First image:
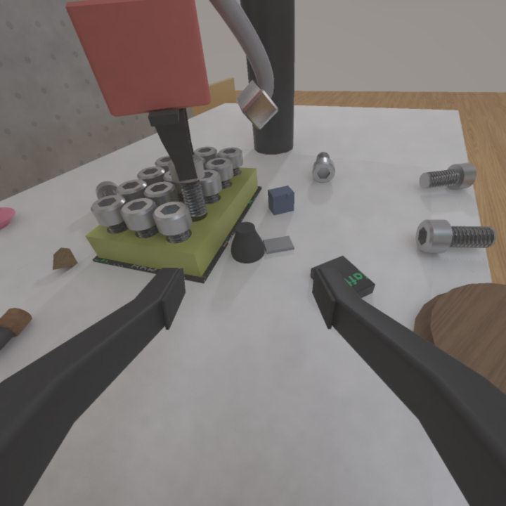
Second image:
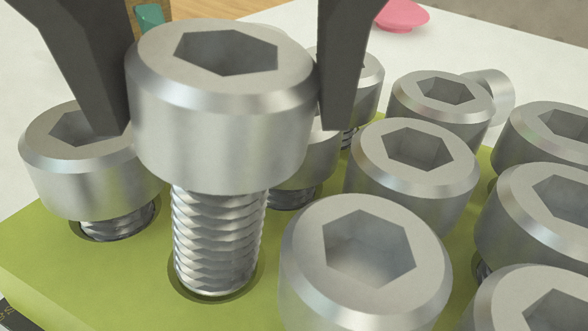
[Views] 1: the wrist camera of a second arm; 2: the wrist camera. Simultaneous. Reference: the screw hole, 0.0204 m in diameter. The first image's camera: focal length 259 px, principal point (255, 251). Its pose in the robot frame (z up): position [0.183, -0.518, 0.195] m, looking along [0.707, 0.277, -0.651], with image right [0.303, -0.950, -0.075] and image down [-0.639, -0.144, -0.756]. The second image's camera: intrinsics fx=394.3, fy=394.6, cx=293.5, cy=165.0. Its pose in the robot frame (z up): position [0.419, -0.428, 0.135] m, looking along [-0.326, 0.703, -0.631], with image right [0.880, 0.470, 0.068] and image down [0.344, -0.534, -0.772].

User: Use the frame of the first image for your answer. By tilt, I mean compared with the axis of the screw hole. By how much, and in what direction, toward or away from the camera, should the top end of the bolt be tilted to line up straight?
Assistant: 5° toward the camera
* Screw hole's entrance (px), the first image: (195, 215)
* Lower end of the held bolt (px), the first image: (197, 213)
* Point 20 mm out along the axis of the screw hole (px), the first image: (191, 198)
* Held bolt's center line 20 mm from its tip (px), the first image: (193, 194)
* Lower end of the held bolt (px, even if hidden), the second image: (215, 262)
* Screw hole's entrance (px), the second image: (217, 260)
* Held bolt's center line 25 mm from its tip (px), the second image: (220, 187)
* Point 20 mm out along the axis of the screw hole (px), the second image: (212, 204)
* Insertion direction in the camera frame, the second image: [-0.07, 0.77, 0.63]
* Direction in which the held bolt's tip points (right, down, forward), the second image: [-0.16, 0.76, 0.62]
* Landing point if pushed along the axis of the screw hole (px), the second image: (216, 268)
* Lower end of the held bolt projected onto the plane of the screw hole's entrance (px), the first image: (198, 214)
